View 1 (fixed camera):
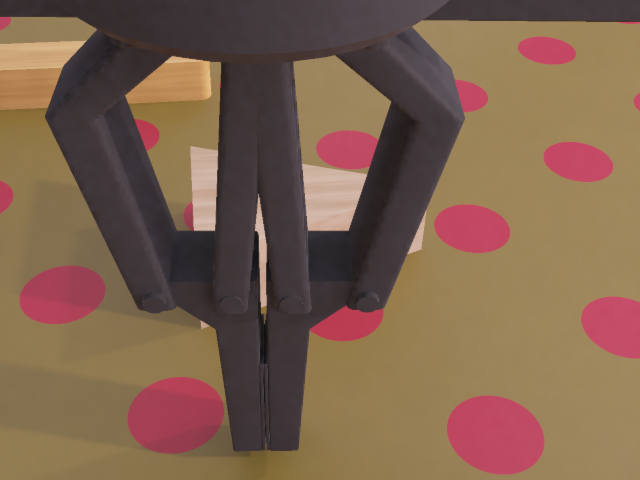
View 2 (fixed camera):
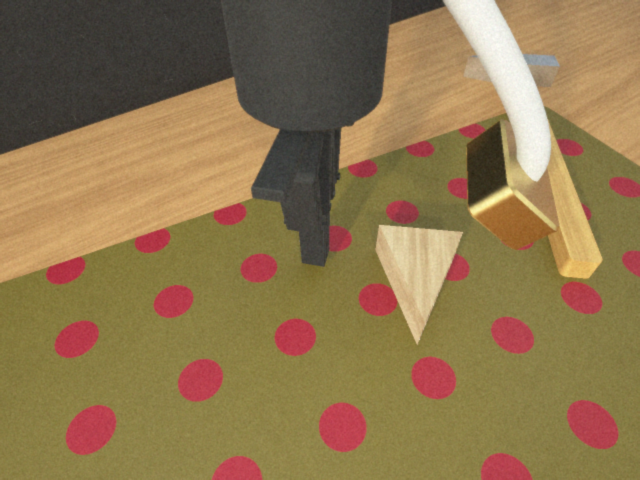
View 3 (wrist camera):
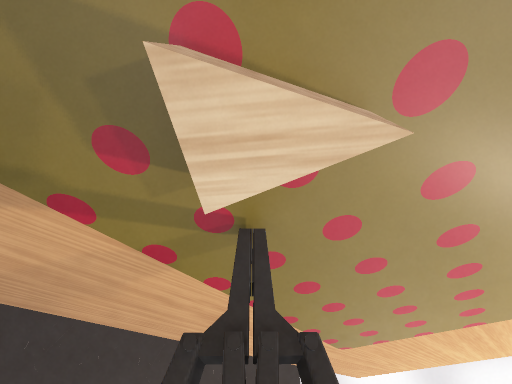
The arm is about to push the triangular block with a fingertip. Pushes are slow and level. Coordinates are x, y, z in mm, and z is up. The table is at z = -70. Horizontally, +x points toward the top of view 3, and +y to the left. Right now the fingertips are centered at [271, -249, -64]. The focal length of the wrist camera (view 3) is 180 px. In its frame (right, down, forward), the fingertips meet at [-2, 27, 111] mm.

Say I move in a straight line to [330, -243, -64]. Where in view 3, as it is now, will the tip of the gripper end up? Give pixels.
[237, 144]

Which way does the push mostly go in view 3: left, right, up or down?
up

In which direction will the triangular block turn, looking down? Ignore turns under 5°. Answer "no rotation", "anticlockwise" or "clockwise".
clockwise
